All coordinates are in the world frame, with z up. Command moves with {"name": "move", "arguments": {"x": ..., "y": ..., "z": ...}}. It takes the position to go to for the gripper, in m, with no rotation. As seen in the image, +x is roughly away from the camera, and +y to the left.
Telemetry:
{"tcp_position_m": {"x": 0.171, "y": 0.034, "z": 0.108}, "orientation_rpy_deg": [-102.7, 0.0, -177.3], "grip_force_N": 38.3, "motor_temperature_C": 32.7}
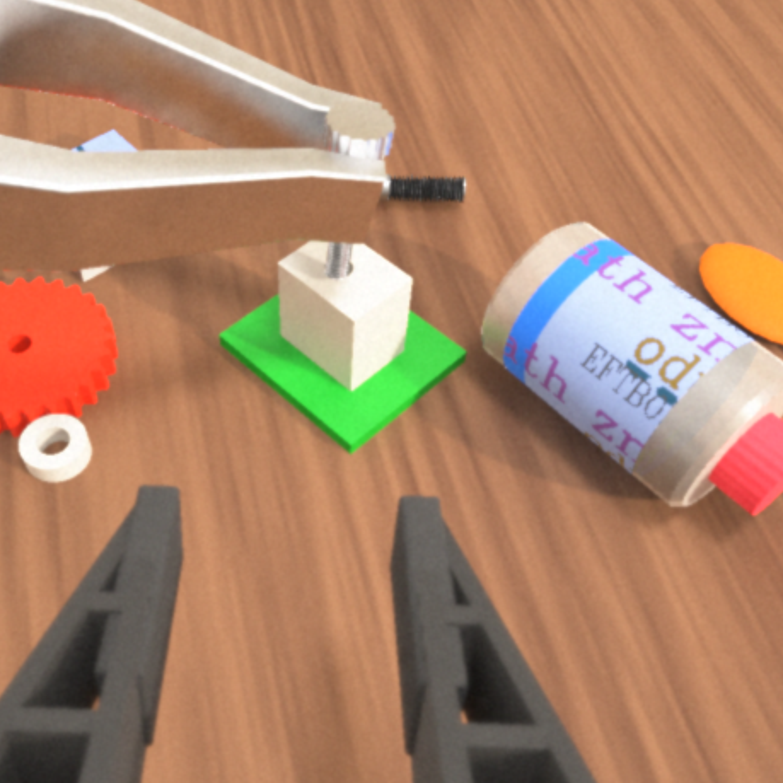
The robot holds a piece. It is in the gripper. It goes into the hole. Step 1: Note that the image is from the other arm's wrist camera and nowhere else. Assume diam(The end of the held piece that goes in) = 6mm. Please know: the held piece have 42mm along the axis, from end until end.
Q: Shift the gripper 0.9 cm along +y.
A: {"name": "move", "arguments": {"x": 0.171, "y": 0.043, "z": 0.108}}
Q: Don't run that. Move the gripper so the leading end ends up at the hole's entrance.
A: {"name": "move", "arguments": {"x": 0.175, "y": 0.033, "z": 0.106}}
